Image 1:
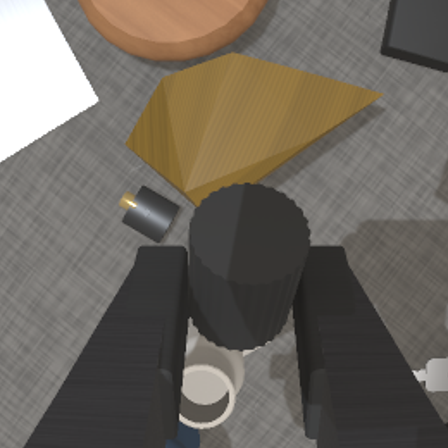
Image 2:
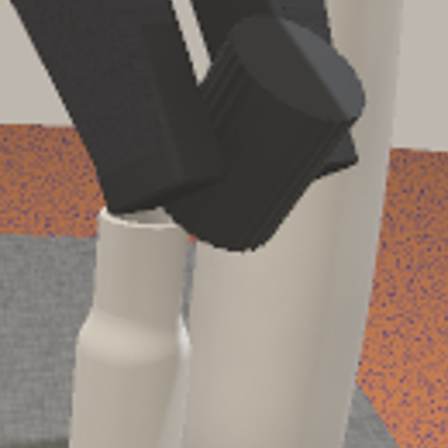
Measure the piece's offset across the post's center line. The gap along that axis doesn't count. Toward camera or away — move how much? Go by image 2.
20.2 mm away from the camera.
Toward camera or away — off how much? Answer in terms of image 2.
20.2 mm toward the camera.
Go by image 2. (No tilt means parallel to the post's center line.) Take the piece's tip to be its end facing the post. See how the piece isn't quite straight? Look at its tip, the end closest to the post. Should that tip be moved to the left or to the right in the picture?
Right
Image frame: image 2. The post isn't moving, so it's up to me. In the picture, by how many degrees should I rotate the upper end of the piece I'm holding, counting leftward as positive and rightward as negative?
22°
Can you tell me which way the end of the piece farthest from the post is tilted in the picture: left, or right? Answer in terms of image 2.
Right
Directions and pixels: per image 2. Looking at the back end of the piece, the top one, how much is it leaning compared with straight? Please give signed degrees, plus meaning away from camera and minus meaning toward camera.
-28°
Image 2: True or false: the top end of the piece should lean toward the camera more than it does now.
False
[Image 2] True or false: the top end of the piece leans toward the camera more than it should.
True
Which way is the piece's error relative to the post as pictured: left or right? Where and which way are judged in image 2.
Right
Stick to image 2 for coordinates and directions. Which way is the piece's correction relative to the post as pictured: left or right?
Left
